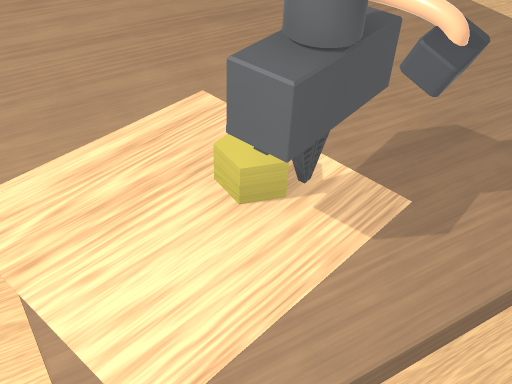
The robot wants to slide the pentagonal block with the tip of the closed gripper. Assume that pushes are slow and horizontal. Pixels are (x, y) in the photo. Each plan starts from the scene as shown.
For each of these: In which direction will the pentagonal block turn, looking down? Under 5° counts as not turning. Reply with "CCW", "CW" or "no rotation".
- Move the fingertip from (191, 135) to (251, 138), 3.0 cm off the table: CW
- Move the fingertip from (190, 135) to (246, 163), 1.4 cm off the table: no rotation
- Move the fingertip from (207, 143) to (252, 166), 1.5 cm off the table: no rotation
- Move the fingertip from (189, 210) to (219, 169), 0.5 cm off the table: CW
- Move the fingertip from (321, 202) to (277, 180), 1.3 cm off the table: no rotation
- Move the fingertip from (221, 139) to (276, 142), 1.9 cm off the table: CW
